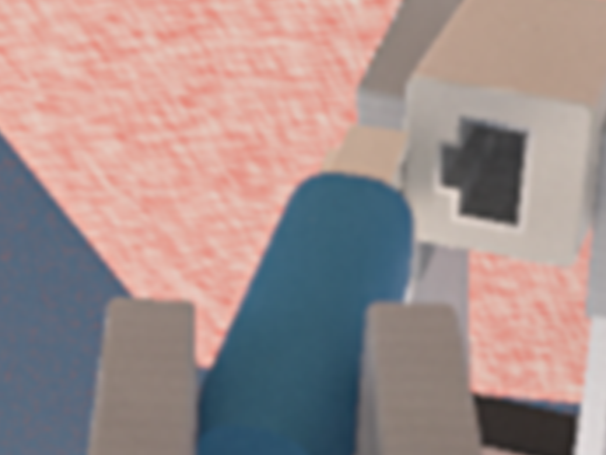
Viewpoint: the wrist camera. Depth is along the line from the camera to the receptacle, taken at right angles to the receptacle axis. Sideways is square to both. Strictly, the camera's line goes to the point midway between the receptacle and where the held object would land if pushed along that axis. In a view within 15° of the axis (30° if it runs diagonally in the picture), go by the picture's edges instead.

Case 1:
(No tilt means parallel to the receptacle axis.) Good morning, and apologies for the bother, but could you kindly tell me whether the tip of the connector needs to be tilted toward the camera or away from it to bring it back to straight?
Toward
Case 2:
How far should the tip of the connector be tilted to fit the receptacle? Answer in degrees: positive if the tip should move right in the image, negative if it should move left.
+6°
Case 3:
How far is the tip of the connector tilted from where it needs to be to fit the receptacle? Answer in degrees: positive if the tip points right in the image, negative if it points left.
-6°
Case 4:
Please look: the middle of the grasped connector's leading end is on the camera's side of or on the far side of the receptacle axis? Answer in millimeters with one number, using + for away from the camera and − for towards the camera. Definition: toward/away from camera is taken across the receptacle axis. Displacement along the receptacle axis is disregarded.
5.7
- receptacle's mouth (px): [491, 174]
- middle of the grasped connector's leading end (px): [376, 172]
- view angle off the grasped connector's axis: 31 degrees
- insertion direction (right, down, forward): [0.40, -0.52, 0.75]
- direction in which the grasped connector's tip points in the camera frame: [0.29, -0.54, 0.79]
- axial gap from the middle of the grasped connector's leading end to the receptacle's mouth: 2.3 mm
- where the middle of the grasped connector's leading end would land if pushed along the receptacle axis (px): [382, 162]
